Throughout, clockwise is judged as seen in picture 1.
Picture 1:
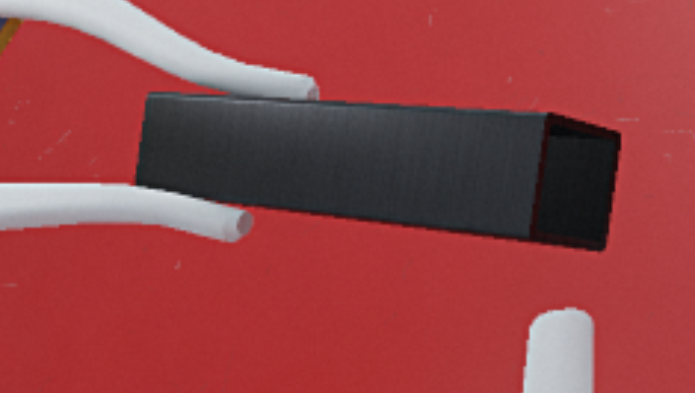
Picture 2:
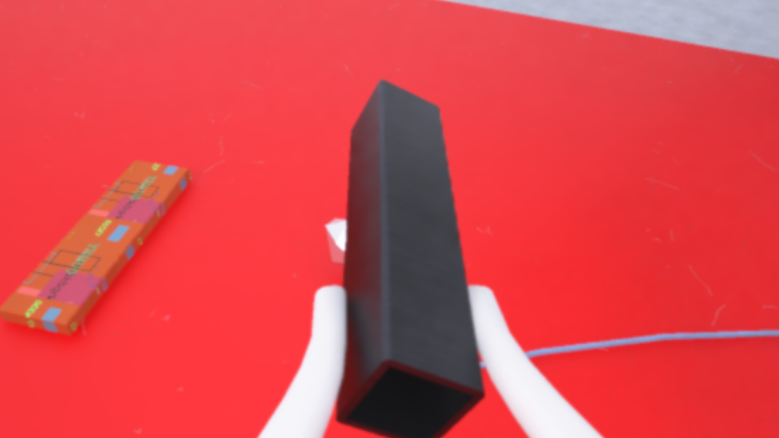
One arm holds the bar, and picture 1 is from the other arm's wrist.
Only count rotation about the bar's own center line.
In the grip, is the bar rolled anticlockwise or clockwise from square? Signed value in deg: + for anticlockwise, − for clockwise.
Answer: 26
